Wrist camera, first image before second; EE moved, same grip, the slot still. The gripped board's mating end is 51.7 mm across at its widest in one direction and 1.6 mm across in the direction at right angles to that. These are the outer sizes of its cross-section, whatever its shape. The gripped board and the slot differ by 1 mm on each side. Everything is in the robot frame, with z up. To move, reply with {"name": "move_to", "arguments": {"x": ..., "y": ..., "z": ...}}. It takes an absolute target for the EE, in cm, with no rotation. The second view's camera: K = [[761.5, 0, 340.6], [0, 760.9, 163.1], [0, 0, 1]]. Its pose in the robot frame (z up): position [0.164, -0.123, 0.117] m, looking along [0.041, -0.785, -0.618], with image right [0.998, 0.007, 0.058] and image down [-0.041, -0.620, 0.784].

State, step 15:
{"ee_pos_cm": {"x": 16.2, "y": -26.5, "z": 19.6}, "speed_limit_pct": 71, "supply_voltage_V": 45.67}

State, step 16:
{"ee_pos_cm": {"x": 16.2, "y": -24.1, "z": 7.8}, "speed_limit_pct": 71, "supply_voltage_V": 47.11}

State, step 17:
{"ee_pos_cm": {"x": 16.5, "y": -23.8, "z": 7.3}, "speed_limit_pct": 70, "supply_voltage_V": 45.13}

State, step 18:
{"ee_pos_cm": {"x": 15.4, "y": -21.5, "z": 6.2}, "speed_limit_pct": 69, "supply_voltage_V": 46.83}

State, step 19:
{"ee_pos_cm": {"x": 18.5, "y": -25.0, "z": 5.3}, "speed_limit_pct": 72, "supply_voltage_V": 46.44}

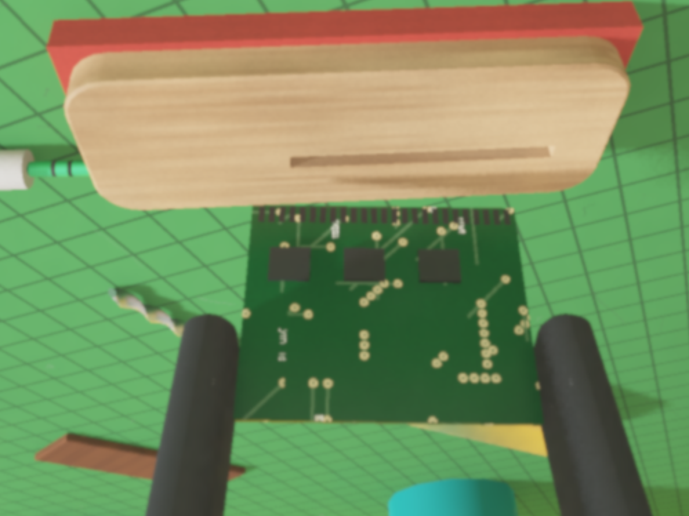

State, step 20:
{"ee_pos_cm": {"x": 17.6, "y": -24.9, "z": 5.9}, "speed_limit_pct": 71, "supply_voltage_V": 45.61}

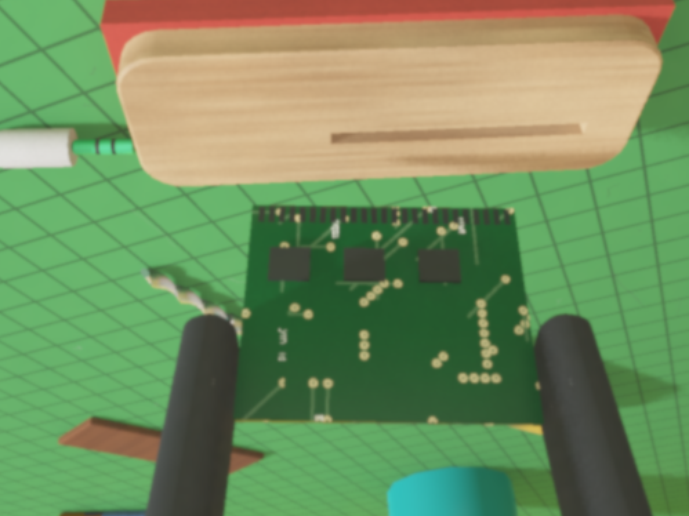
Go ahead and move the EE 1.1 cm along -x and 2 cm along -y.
{"name": "move_to", "arguments": {"x": 16.5, "y": -26.9, "z": 5.9}}
